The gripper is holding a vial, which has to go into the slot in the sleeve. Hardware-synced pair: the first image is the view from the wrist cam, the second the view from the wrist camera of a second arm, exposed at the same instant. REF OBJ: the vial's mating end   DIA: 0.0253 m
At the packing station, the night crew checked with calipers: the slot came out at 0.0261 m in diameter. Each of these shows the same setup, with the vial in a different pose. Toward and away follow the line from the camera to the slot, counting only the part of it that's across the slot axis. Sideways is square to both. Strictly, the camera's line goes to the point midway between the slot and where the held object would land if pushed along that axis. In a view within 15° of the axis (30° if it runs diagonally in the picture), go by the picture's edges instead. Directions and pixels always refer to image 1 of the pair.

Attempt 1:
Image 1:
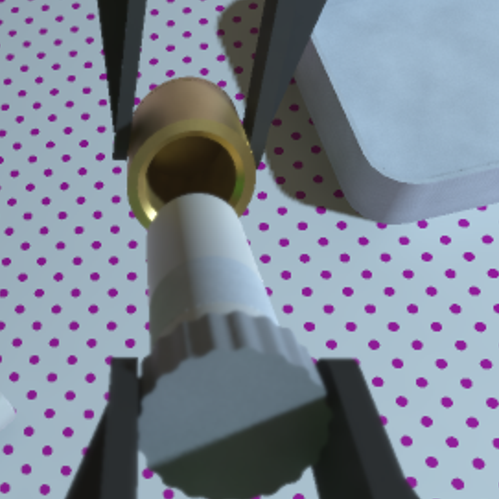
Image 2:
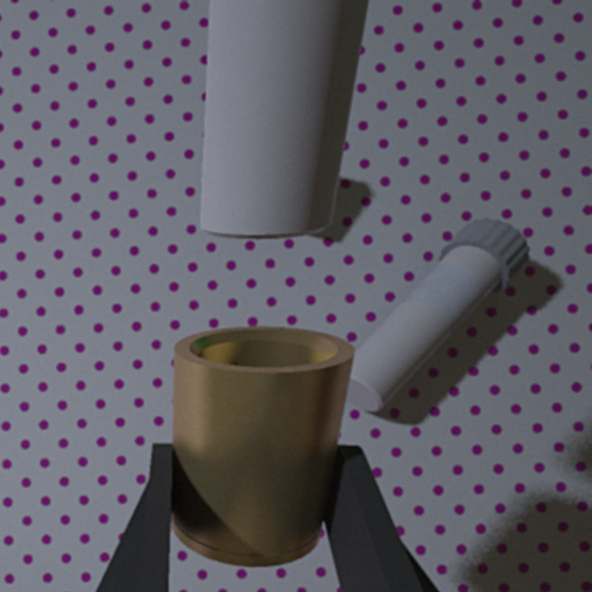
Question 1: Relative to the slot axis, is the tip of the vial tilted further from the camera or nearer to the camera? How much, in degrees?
Further, 4.6°
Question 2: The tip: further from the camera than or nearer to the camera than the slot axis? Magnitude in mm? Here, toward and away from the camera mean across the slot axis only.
Further, 6.6 mm
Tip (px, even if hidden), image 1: (193, 239)
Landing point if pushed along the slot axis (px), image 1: (188, 206)

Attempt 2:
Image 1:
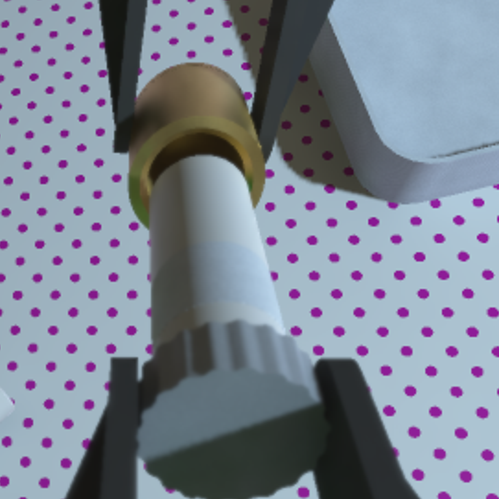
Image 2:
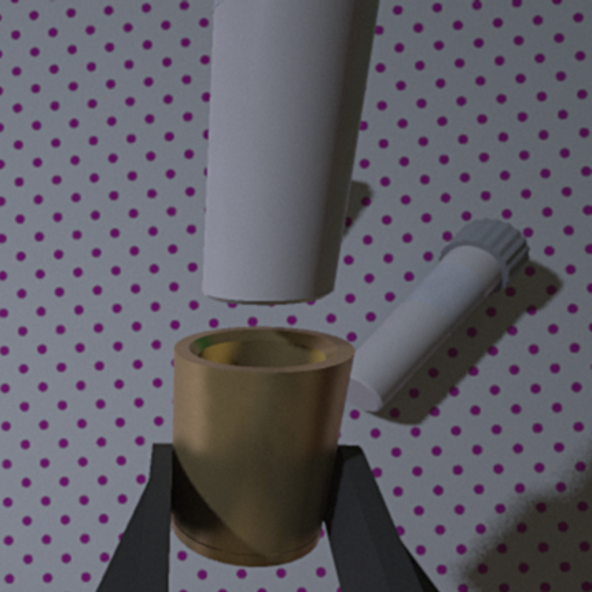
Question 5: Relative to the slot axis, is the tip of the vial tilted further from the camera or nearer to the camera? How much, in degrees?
0.0°
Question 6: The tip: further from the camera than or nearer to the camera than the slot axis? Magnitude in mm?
0.0 mm
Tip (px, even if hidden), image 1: (197, 201)
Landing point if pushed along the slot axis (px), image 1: (195, 183)

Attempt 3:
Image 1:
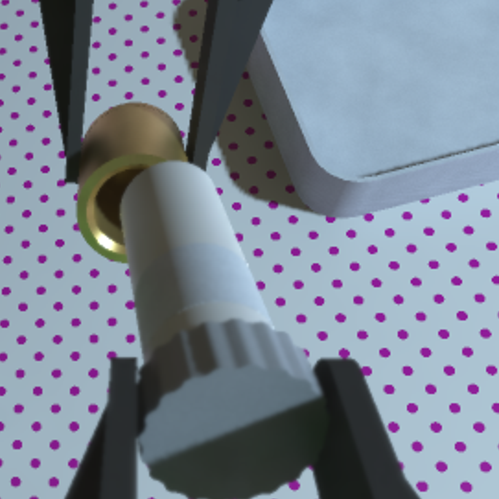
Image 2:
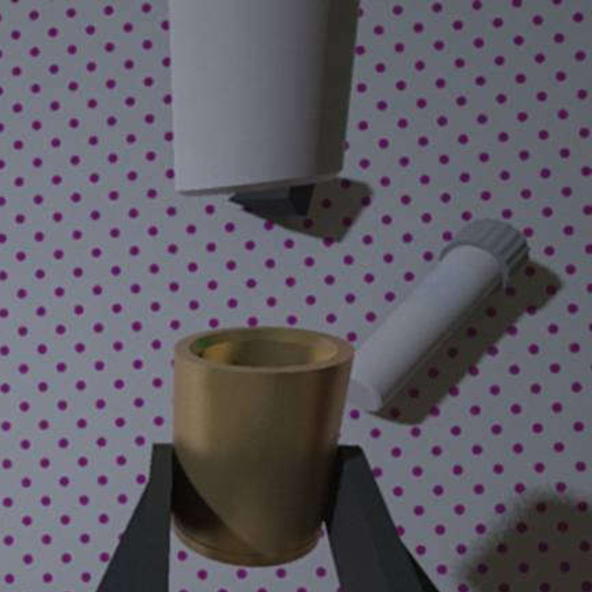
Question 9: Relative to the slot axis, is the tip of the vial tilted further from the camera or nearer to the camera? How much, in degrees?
Further, 0.2°
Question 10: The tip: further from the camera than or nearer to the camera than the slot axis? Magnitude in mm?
Nearer, 14.4 mm
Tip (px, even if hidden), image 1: (168, 206)
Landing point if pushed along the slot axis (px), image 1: (161, 161)

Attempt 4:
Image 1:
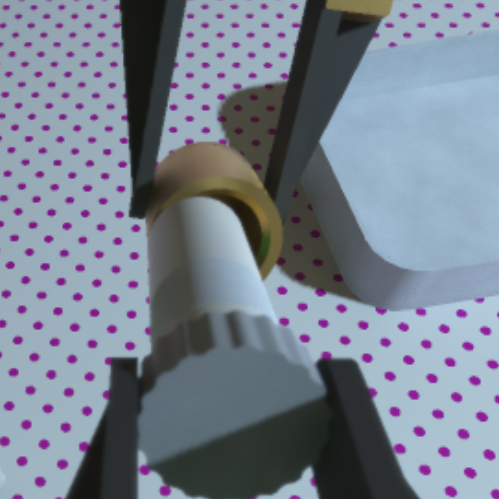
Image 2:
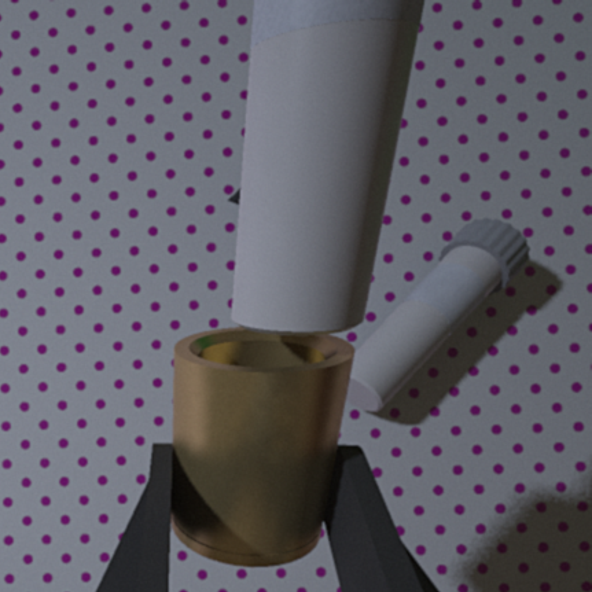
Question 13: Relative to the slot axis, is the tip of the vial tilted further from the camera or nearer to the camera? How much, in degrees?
Nearer, 0.8°
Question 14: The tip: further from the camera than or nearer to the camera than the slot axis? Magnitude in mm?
Nearer, 3.8 mm
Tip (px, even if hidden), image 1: (194, 242)
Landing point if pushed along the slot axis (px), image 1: (193, 236)

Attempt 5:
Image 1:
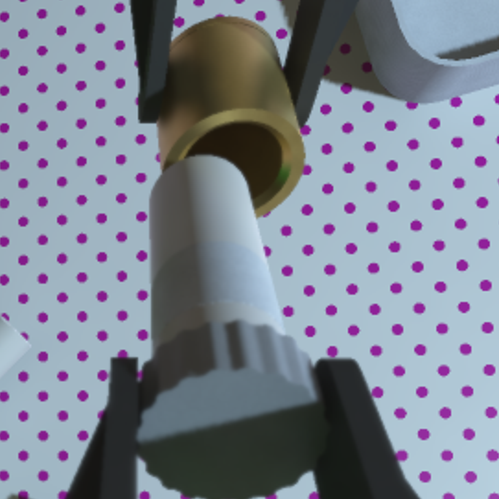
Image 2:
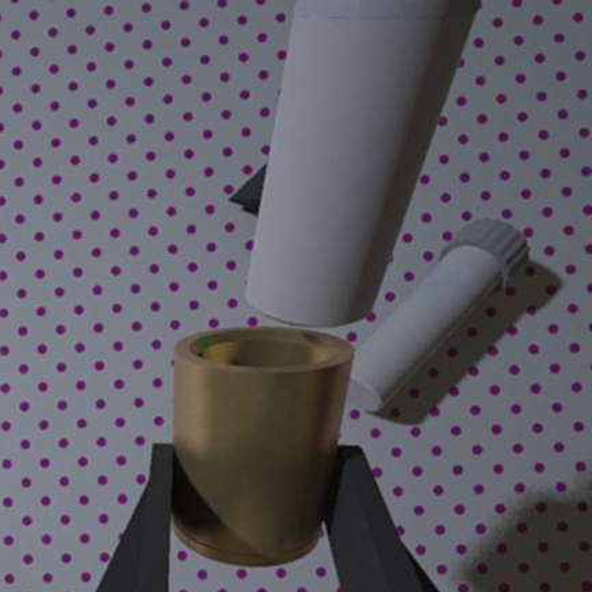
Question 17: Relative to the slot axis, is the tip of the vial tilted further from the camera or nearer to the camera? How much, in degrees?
Further, 13.4°
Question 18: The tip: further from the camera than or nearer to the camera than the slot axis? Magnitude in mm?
Further, 0.4 mm
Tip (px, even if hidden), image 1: (197, 201)
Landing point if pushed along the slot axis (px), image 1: (195, 181)

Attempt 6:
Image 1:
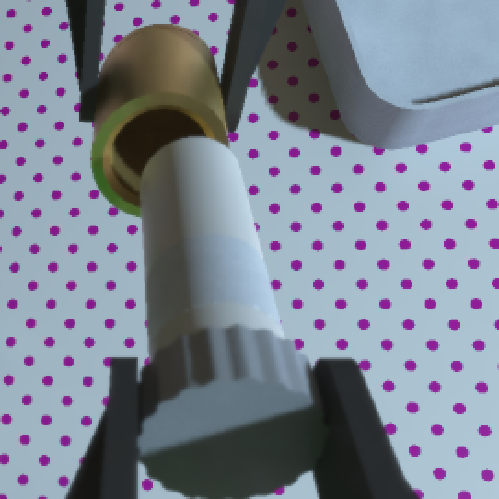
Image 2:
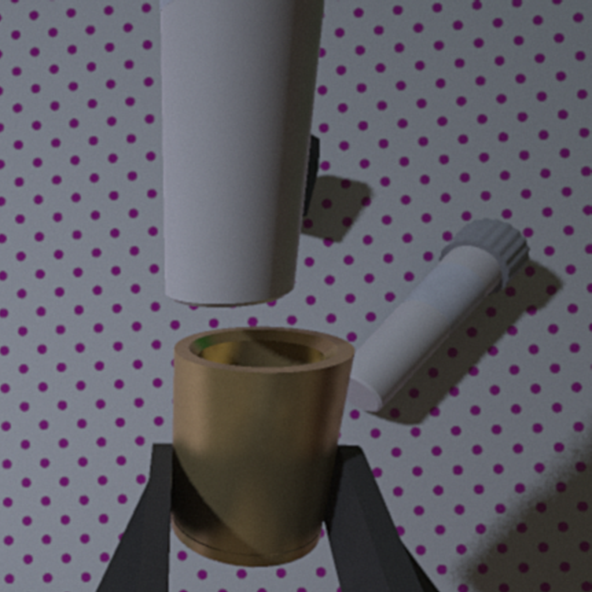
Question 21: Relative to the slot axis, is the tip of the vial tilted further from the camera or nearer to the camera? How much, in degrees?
Further, 2.0°
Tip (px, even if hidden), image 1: (189, 182)
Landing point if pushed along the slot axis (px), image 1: (187, 161)
